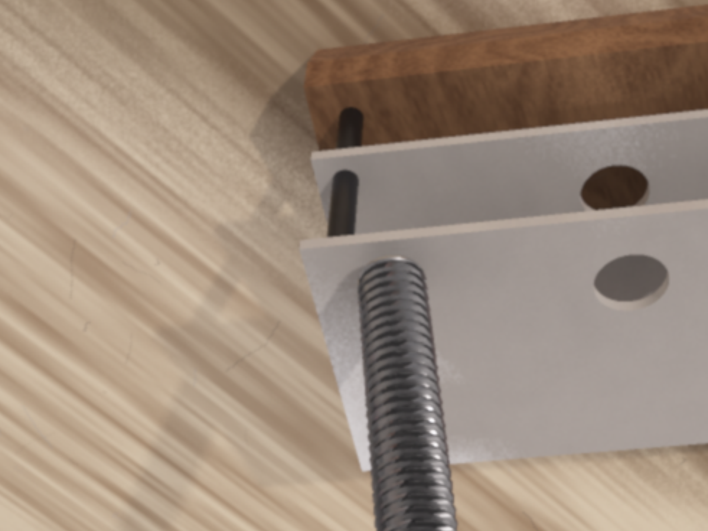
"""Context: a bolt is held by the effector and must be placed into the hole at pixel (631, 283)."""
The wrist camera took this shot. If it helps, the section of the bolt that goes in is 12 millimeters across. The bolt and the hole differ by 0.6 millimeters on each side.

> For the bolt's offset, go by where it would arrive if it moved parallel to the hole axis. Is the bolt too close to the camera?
Yes.
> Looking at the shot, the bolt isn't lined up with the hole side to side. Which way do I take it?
Right
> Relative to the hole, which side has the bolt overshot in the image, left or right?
Left
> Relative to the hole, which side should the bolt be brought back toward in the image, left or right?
Right
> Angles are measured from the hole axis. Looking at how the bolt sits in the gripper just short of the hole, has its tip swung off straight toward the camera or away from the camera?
Its tip has swung 4° toward the camera.
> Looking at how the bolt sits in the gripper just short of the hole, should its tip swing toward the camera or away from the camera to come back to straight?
Its tip should swing 4° away from the camera.
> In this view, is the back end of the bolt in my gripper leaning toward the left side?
No
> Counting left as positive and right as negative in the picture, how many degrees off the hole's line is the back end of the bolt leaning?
-5°
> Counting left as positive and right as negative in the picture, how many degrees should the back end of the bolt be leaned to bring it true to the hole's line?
5°
